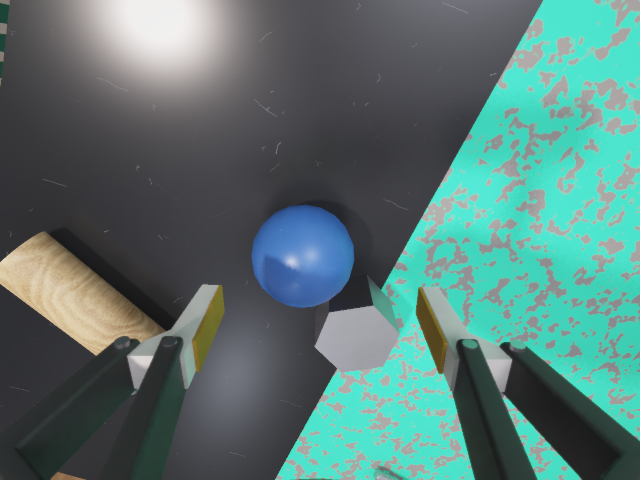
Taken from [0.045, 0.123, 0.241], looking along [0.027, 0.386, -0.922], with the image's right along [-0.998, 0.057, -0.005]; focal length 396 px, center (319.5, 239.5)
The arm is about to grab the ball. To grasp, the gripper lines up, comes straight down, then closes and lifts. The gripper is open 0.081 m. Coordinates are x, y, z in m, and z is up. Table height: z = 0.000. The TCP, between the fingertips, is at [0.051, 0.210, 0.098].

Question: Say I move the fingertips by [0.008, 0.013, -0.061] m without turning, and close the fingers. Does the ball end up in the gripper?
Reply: Yes

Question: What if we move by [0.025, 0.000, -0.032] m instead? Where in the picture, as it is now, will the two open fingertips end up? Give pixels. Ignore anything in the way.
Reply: [189, 267] and [352, 268]

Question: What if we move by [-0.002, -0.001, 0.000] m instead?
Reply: [228, 295] and [422, 297]

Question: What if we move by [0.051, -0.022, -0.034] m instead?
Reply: [128, 226] and [297, 228]

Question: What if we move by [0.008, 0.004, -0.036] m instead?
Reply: [225, 269] and [384, 271]

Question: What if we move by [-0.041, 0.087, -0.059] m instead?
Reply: [328, 364] and [455, 366]

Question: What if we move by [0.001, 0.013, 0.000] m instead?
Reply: [226, 323] and [413, 325]

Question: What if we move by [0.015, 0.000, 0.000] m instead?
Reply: [189, 300] and [381, 301]

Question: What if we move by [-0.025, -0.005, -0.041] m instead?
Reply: [289, 246] and [448, 248]
